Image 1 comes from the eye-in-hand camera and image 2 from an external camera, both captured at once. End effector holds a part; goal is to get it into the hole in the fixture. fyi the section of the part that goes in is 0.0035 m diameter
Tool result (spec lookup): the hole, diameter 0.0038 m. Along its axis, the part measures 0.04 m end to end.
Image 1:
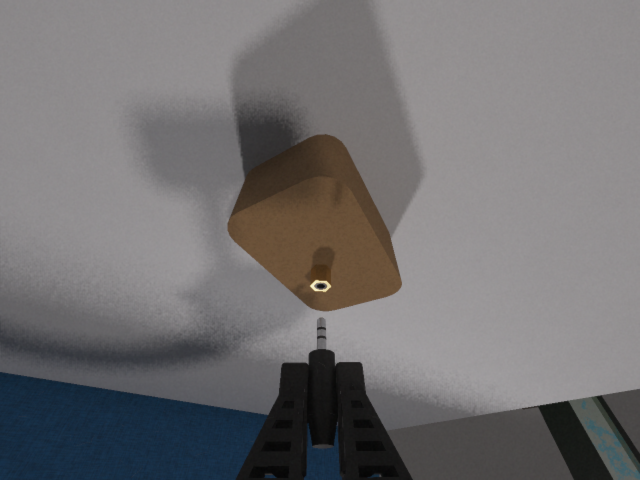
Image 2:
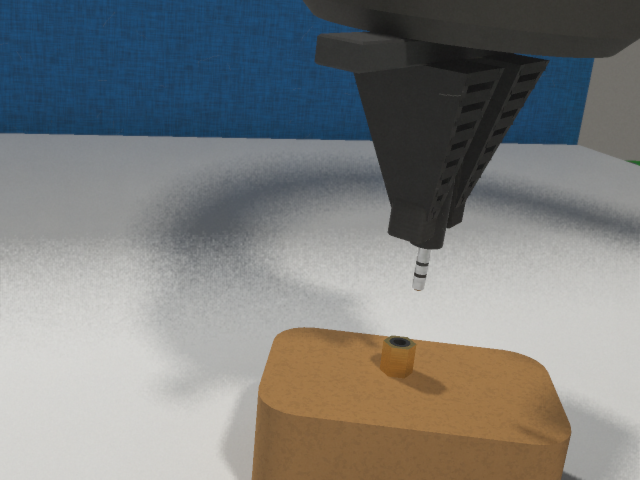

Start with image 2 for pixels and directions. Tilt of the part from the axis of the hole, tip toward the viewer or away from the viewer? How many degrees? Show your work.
If it were straight, the part would be seen about 69° from end-on
It's seen about 67° from end-on
Its rear end leans 69 - 67 = 2° toward the viewer, so its tip points away from the viewer
So: 2° away
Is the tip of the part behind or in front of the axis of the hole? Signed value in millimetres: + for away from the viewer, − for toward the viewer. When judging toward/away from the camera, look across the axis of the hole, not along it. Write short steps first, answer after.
Image 2: tip at (417, 289), hole at (399, 342)
Image 1: tip at (321, 319), hole at (320, 286)
Let g be the gap along the axis, d the offset away from image 2's camera, and s the offset to the right in image 2
s ≈ 2.9 mm
In image 2 it looks 15.4 mm out along the axis: 0.91 g + 0.42 d = 15.4
In image 1 it looks 0.4 mm across the axis (right is positive): -0.91 d - 0.42 s = 0.4
Solving: g = 17.7 mm, d = -1.8 mm
So: -1.8
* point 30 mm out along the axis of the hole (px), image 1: (319, 353)
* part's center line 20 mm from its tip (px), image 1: (322, 372)
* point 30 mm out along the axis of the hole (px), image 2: (413, 245)
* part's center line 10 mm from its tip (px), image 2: (423, 256)
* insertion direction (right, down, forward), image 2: [-0.09, 0.94, 0.32]
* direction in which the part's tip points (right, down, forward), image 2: [-0.12, 0.93, 0.36]
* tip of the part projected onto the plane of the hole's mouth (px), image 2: (409, 346)
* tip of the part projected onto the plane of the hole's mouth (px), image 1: (321, 281)
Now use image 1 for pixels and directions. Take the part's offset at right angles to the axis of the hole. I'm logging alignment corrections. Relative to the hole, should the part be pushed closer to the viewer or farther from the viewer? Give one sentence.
It should be pushed farther from the viewer.
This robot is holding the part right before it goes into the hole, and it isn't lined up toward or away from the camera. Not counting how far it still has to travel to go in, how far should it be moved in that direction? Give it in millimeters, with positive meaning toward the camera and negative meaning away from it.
-3.4 mm
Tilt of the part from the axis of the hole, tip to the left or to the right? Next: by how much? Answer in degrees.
1° left
